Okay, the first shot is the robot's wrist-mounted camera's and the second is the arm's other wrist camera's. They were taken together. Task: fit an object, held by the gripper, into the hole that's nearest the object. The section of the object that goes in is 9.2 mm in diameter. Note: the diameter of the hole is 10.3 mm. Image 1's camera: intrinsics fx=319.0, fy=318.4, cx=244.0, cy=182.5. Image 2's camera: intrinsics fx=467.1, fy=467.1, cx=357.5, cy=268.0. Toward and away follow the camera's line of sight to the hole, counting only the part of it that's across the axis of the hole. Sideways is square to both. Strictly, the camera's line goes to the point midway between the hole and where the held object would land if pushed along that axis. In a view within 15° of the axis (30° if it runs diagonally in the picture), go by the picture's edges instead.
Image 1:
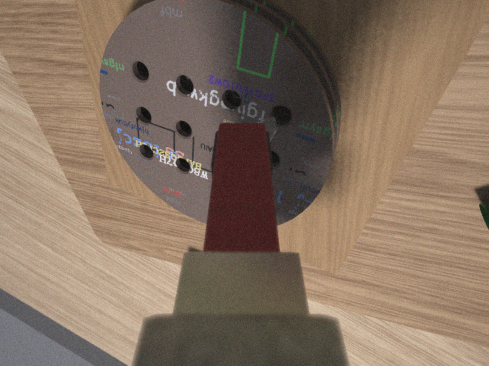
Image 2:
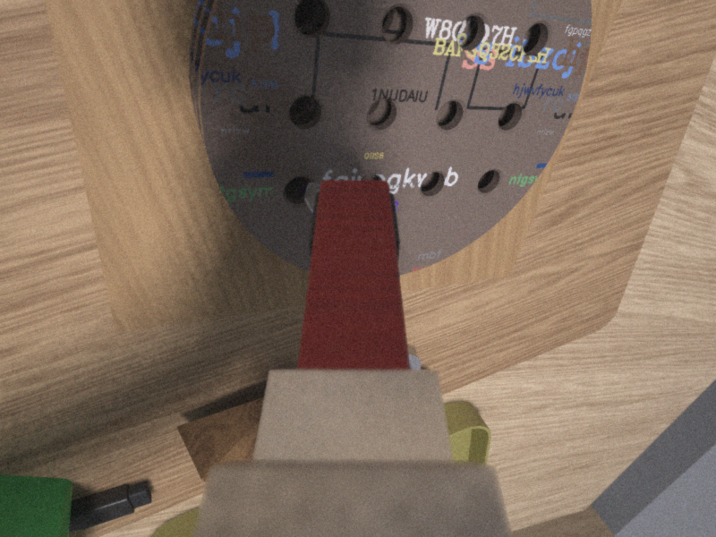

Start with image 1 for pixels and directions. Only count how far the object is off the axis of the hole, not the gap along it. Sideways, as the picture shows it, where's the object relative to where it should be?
Too far left

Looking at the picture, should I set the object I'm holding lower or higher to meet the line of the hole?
higher

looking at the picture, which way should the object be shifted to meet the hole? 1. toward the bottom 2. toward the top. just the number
2
